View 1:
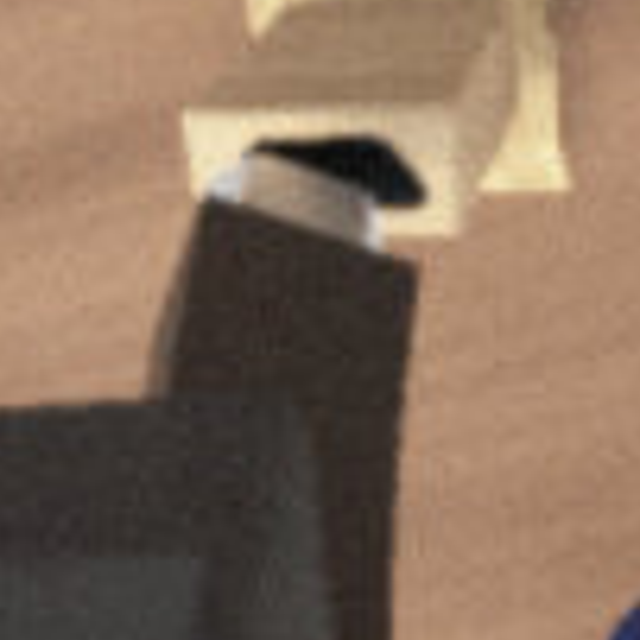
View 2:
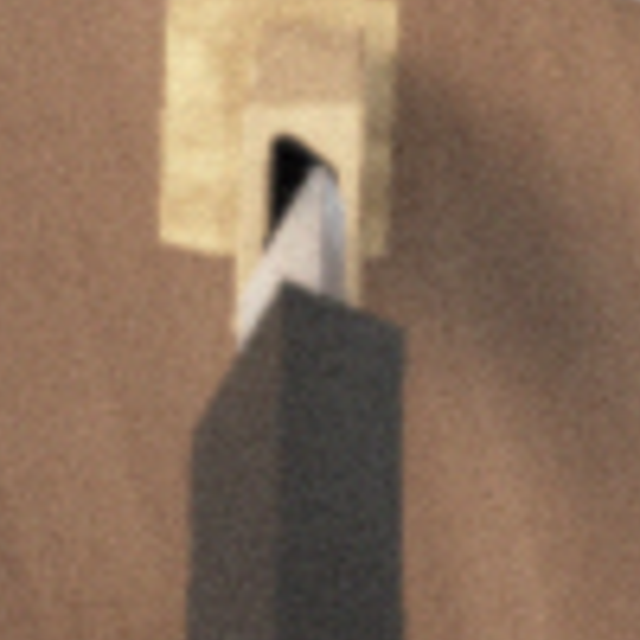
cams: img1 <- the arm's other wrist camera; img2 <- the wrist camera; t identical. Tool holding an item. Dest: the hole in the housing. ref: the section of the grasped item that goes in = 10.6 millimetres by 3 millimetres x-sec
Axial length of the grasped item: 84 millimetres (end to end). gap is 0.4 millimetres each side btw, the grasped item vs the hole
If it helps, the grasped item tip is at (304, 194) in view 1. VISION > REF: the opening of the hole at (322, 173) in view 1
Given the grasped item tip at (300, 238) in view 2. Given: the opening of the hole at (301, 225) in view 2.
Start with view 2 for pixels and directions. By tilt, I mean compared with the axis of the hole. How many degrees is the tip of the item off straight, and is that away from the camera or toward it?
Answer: 11°, toward the camera

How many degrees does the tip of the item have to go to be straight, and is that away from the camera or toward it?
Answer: 11°, away from the camera

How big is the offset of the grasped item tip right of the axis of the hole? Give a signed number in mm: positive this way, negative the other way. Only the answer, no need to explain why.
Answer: 0

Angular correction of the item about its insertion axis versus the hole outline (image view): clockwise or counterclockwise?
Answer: counterclockwise

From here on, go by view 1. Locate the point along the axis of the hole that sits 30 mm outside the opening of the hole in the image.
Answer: (174, 390)

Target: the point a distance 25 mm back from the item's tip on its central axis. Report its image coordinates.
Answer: (278, 363)

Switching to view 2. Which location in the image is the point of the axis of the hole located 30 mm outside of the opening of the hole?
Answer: (290, 405)

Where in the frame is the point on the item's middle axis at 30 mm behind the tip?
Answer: (295, 528)

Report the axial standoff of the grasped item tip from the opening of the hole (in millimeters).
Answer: 4 mm

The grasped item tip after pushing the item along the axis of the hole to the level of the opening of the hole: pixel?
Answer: (301, 221)

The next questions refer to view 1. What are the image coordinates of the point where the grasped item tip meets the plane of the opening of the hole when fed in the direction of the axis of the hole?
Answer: (318, 173)
